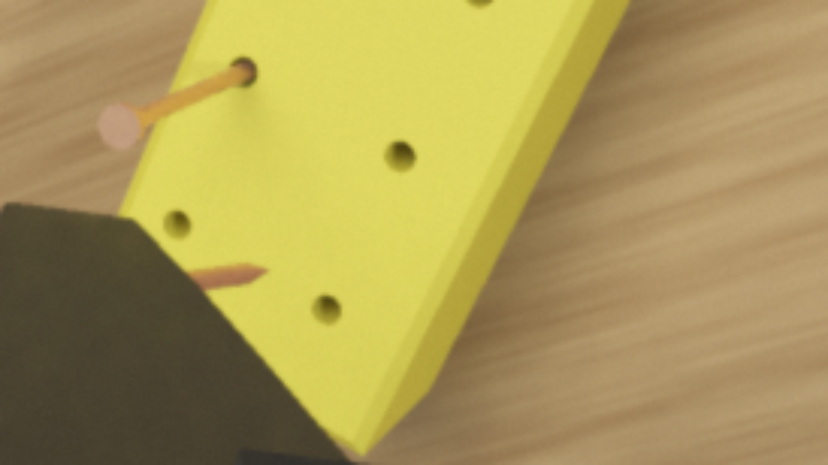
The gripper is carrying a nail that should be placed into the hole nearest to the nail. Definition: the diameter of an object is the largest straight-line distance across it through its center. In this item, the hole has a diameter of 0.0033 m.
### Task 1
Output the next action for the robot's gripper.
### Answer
Tilt the nail's back end 19.2° to the right and 5.8° toward the bottom of the picture, pivoting on its tip. Shift the nail 2.0 mm to the left and 0.9 mm toward the top of the picture. Then slide it straight in.
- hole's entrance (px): (400, 156)
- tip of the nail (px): (268, 270)
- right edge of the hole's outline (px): (416, 158)
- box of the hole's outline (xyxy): [384, 140, 416, 173]
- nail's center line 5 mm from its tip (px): (227, 276)
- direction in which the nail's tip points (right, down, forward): [0.71, -0.11, 0.69]
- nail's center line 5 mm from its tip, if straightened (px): (245, 286)
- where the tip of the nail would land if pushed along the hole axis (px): (419, 167)
